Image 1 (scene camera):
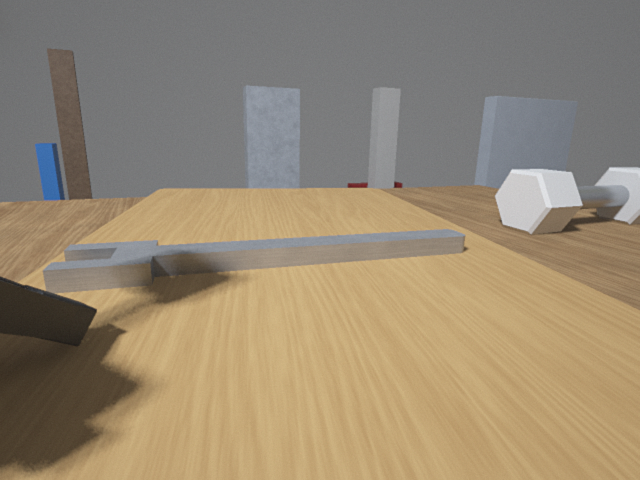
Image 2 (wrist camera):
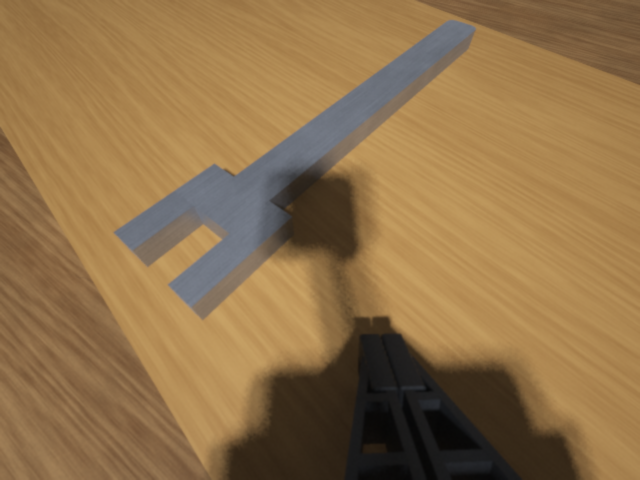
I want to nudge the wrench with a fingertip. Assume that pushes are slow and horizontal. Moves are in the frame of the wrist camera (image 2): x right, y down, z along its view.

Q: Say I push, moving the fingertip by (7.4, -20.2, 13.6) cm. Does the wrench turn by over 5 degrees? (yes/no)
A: yes
